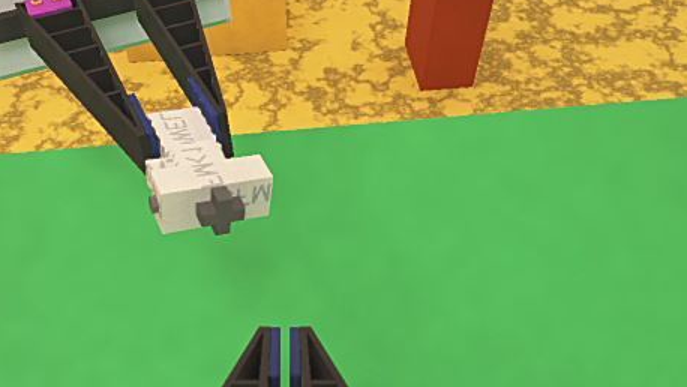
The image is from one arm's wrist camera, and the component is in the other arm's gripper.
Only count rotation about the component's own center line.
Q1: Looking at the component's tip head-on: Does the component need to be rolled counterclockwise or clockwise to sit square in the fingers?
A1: Counterclockwise
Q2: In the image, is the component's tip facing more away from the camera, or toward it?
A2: Toward
